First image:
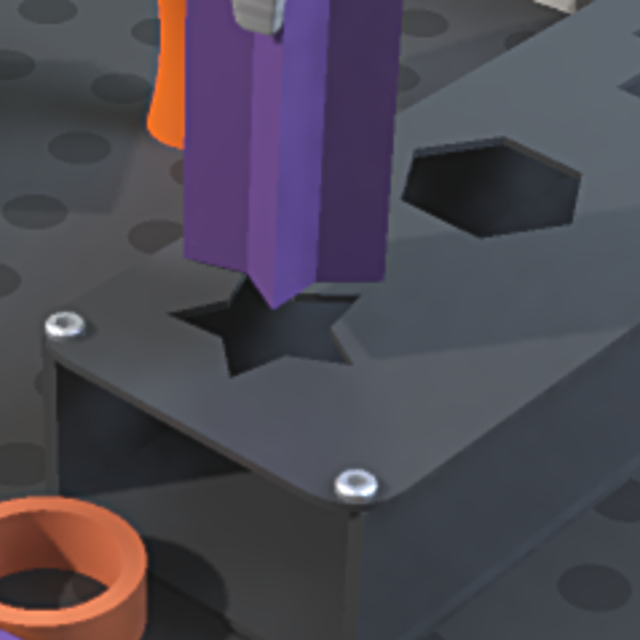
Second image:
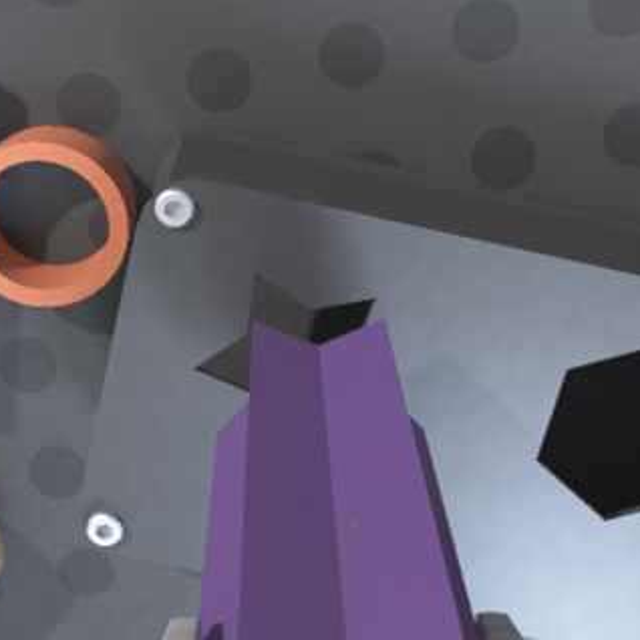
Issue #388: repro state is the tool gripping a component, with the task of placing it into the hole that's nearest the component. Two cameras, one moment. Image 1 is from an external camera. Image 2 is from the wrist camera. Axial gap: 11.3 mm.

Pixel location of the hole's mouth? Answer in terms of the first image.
(272, 322)
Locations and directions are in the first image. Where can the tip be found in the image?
(288, 257)
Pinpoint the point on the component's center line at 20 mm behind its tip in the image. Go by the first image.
(292, 152)
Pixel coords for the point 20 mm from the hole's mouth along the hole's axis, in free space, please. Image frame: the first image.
(276, 220)
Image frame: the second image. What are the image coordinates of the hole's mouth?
(296, 361)
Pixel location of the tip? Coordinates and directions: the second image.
(319, 397)
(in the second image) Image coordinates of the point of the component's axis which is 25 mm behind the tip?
(327, 488)
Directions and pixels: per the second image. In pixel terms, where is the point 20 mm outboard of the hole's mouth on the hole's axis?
(298, 422)
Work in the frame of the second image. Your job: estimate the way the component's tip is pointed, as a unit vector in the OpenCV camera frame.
[0.01, -0.27, 0.96]
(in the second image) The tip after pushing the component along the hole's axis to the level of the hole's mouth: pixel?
(316, 364)
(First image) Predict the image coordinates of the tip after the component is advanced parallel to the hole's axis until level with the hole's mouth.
(285, 313)
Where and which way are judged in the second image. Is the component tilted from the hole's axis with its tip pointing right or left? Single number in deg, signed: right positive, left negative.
0.0
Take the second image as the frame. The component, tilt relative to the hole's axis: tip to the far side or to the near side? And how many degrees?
0.0 degrees
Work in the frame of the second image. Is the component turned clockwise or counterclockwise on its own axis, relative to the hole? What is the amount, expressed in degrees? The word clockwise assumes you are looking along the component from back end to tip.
counterclockwise, 14.5 degrees
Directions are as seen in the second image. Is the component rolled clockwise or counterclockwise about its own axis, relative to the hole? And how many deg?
counterclockwise, 14.5 degrees
